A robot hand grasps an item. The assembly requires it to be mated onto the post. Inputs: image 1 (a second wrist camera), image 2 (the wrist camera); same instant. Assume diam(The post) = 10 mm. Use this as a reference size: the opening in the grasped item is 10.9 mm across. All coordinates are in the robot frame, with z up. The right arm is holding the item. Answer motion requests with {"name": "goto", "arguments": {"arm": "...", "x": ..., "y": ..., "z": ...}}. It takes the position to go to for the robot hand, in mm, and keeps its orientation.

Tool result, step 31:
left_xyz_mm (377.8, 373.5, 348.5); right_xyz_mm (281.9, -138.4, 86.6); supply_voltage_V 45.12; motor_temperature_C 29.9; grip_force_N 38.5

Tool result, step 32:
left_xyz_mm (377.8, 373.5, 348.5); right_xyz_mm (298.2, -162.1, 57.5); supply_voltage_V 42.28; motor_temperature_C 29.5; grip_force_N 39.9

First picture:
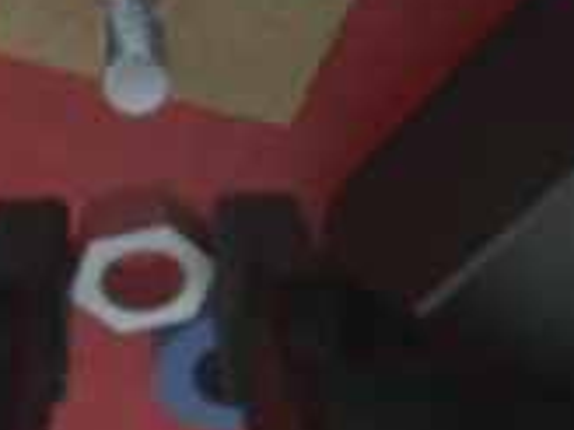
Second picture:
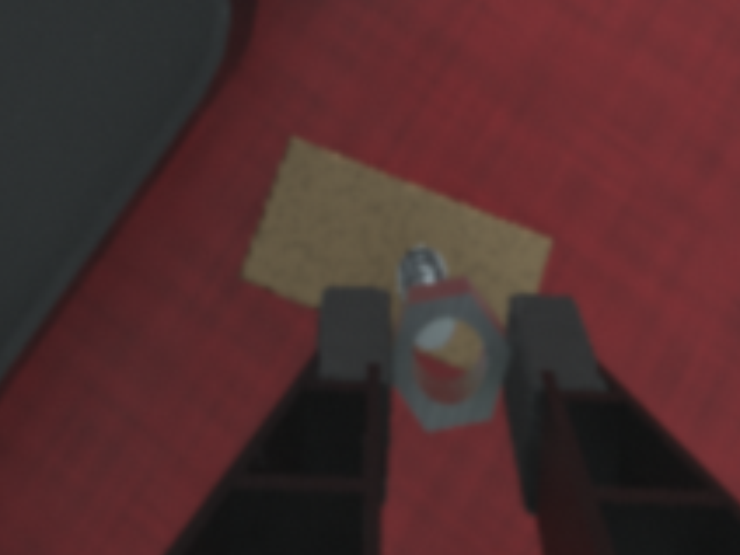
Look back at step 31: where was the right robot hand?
(281.9, -138.4, 86.6)
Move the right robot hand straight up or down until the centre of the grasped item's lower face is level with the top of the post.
{"name": "goto", "arguments": {"arm": "right", "x": 298.2, "y": -162.1, "z": 31.6}}
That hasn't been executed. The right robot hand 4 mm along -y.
{"name": "goto", "arguments": {"arm": "right", "x": 298.2, "y": -166.1, "z": 57.5}}
